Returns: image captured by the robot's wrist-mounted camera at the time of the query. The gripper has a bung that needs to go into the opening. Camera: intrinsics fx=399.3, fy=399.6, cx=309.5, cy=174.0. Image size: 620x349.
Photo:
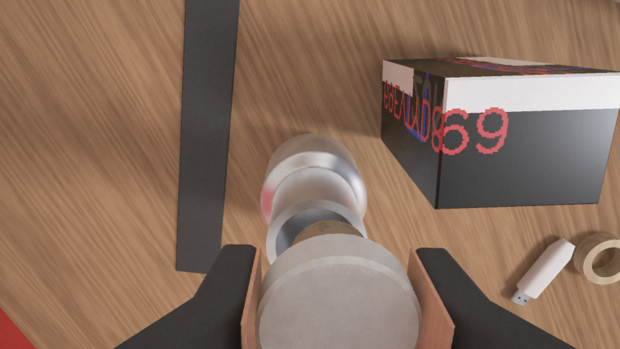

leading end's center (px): x=329, y=256
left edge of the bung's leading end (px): x=290, y=259
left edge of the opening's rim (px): x=275, y=250
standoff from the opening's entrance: 11.4 mm
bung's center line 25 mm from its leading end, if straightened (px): x=337, y=320
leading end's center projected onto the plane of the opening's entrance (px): x=326, y=235

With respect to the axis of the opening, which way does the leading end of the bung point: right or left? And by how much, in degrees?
0.0 deg

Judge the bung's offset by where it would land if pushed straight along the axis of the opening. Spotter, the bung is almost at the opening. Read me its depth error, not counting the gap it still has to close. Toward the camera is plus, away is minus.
+3.3 mm
